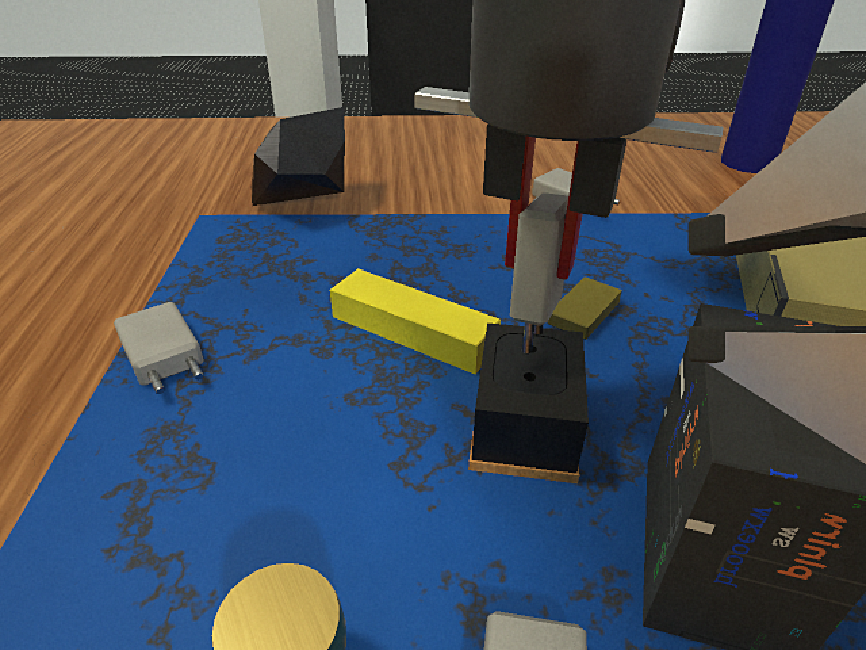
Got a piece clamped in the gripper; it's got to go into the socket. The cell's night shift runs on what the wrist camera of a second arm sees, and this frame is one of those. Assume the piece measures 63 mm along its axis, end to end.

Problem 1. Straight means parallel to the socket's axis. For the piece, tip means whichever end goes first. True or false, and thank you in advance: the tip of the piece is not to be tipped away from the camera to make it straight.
False
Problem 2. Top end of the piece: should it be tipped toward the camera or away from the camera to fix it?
toward
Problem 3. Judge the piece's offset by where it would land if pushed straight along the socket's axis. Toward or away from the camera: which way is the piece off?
Away from the camera
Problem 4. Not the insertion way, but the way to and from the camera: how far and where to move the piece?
5 mm closer to the camera
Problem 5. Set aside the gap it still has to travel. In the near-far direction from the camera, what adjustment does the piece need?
Move it nearer the camera.
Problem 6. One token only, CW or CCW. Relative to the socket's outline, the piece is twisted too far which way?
CW
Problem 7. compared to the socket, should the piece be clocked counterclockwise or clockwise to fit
counterclockwise
